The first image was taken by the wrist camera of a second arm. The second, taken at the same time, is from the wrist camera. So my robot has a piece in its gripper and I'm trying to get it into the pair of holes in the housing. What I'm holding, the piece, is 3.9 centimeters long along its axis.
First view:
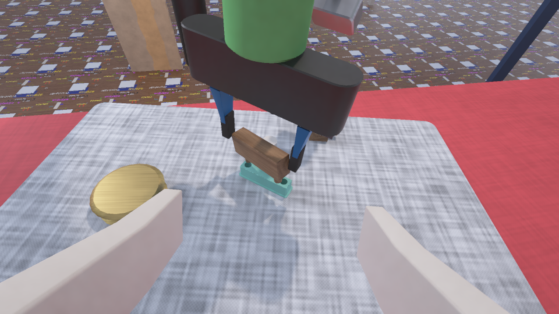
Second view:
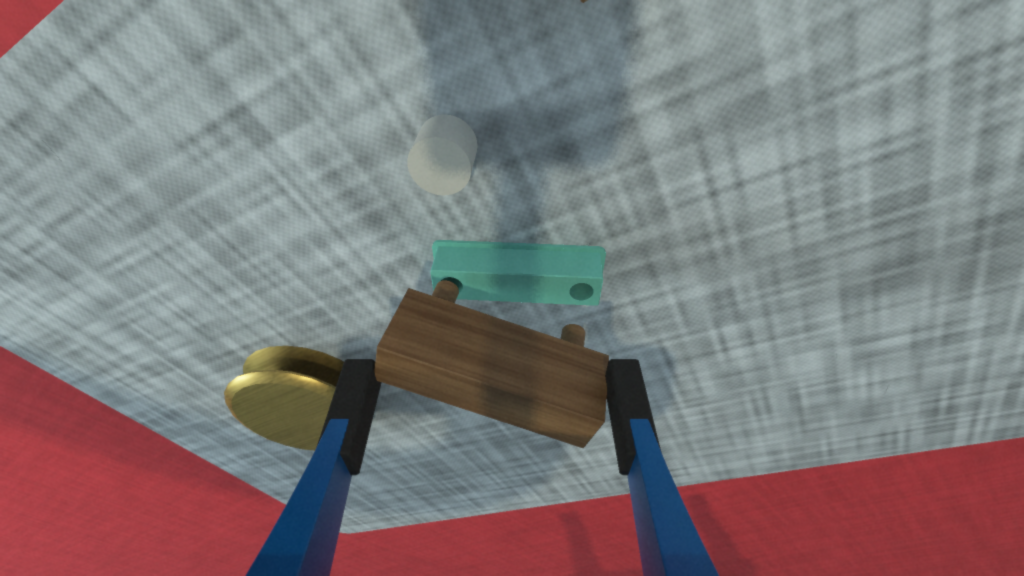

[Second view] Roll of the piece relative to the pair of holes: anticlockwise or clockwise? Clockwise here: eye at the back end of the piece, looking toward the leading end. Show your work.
Across its leading end, its midline runs from (437, 284) to (584, 334)
Matched to the pair of holes, that would run from (436, 299) to (589, 320)
So it's rolled about 15° clockwise
So: clockwise
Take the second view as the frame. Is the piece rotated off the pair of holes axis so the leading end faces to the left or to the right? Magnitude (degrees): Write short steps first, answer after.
Leading end at (511, 309)
30 mm back along its center line: (492, 376)
If it were straight, that would be at (504, 378)
The difference has a component of 12.6 px to the left
At about 3.19 px/mm, that's 12.6 / 3.19 = 3.9 mm
Its back end leans asin(3.9 / 30) = 7° that way, so its leading end points to the right
So: right, 7°
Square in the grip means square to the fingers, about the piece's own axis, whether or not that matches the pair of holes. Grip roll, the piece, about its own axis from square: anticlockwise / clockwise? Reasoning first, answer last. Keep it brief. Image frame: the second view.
Across its leading end, its midline runs from (437, 284) to (584, 334)
Square in the fingers, that would run from (436, 299) to (589, 320)
So it's rolled about 15° clockwise
So: clockwise
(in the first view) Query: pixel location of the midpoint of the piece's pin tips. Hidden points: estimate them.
(262, 170)
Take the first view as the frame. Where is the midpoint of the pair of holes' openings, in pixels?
(265, 172)
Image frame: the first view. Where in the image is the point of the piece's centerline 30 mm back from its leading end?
(259, 150)
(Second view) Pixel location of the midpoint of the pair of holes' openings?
(515, 288)
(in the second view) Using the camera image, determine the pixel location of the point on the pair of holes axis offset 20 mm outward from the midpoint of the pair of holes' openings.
(512, 329)
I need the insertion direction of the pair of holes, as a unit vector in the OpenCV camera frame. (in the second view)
[0.07, -0.68, 0.73]
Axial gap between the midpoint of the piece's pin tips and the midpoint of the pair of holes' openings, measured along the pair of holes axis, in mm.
7.5 mm
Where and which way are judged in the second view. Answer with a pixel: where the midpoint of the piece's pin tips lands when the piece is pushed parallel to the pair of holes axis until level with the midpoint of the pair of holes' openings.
(512, 295)
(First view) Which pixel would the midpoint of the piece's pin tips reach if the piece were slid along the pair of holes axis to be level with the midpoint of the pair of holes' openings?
(262, 174)
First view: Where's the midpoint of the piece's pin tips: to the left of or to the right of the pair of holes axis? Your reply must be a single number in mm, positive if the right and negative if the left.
-2.8
